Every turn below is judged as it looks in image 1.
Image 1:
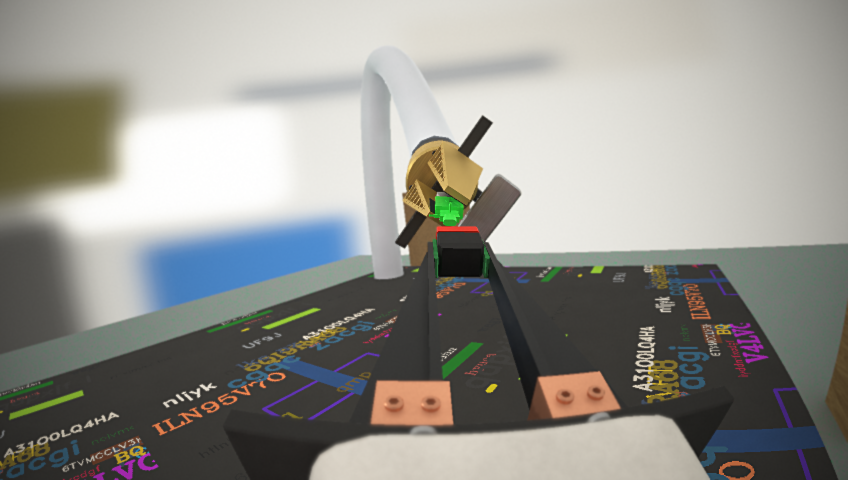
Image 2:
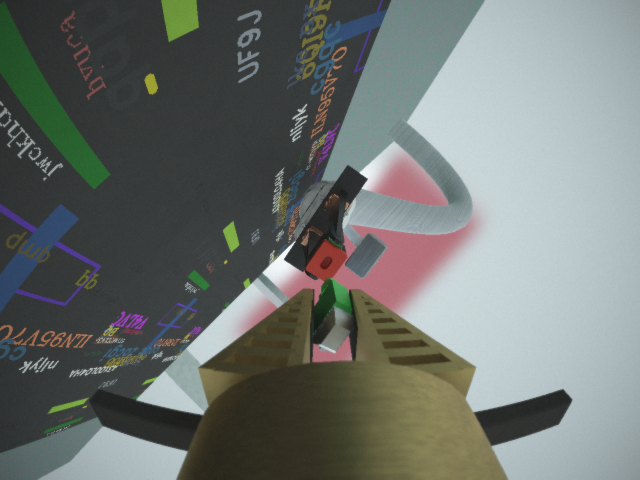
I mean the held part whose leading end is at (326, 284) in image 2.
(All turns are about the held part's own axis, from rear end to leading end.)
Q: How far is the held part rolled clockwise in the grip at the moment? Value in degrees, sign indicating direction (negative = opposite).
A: -30

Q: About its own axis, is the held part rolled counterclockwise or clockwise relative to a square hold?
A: Counterclockwise

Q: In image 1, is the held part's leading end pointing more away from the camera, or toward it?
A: Toward
